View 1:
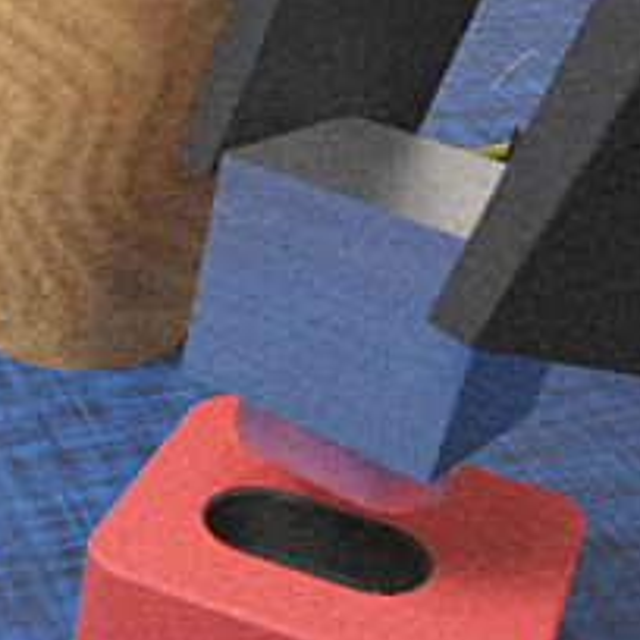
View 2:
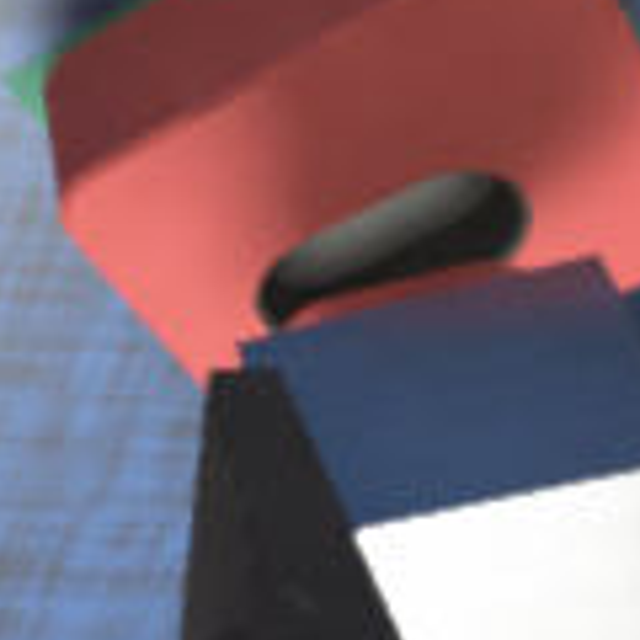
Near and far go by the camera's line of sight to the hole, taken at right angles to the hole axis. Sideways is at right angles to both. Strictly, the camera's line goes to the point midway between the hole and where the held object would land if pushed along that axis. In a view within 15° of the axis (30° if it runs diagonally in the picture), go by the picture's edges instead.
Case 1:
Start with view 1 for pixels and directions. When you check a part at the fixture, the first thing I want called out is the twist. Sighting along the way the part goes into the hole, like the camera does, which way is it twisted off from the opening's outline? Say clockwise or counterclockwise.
clockwise
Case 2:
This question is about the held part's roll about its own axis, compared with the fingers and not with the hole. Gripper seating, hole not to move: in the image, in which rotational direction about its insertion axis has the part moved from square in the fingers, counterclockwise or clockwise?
Counterclockwise
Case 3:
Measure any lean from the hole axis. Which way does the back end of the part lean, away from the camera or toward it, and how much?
Away from the camera, 2.6 degrees.
